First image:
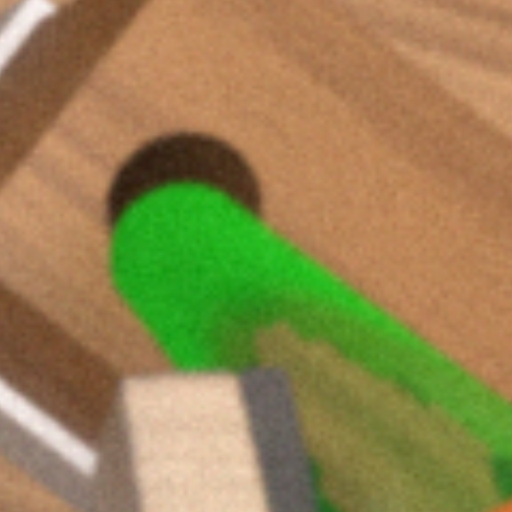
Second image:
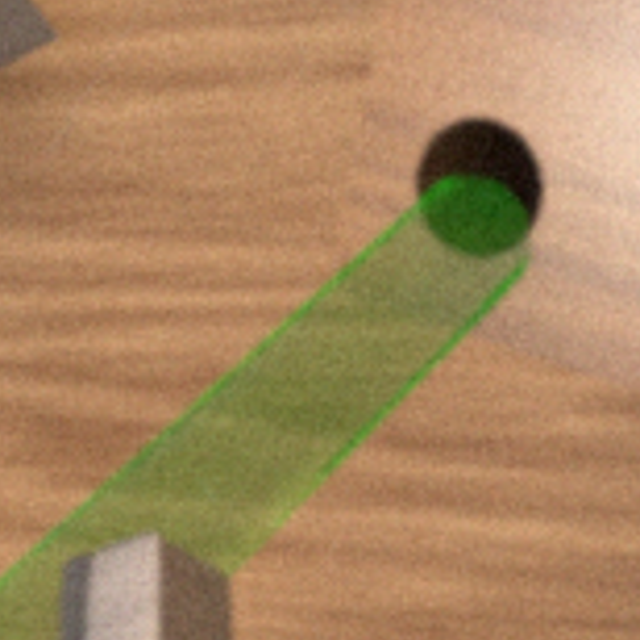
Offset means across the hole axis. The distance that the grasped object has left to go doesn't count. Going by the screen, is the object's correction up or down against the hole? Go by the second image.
The correction is up on the screen.

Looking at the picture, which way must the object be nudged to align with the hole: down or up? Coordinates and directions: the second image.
Up

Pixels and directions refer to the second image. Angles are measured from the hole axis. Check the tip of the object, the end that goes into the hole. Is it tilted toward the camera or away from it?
Toward the camera

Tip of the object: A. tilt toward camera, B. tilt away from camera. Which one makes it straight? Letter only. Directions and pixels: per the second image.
B

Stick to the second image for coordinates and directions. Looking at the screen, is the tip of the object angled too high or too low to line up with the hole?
Too high
